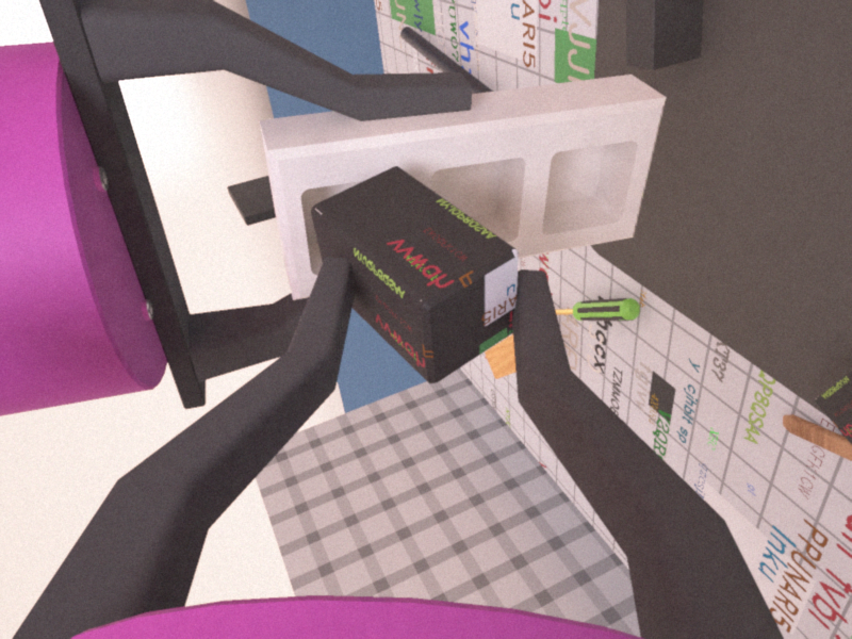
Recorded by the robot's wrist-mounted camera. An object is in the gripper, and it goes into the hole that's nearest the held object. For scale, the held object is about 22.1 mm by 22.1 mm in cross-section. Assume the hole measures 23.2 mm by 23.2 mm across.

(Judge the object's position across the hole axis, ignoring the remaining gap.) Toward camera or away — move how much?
5.5 mm away from the camera.
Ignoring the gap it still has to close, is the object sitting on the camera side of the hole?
Yes
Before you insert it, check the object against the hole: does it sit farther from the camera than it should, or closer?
Closer
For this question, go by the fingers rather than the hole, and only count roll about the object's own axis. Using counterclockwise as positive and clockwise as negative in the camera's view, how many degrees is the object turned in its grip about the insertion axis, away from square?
+8°
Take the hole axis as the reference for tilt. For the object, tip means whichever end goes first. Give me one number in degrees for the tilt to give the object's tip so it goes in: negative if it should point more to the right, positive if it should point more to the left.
-19°
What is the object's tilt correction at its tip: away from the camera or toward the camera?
The tip needs 9° away from the camera.
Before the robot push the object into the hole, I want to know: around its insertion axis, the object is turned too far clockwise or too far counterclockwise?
Too far counterclockwise
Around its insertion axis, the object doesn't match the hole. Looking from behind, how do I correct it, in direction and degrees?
Clockwise by 6°
